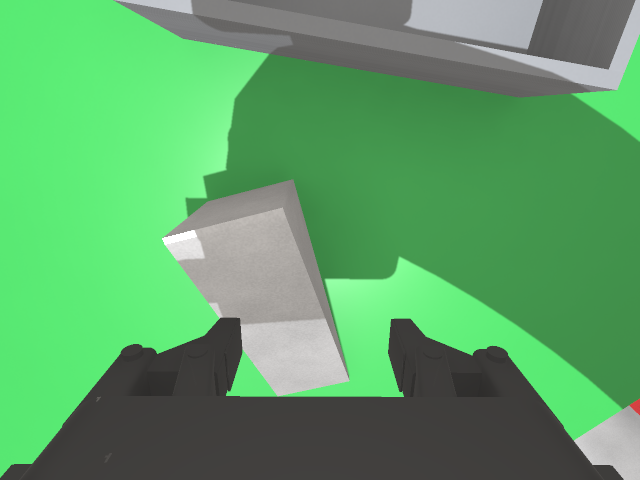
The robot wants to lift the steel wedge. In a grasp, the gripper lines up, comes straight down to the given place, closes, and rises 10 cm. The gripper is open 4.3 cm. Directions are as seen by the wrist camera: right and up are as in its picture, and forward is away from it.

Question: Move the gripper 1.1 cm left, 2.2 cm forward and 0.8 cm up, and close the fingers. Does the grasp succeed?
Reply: No

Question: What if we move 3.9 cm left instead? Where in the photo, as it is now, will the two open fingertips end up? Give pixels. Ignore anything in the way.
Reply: (107, 335) and (255, 336)

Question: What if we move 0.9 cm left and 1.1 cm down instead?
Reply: (208, 374) and (356, 374)
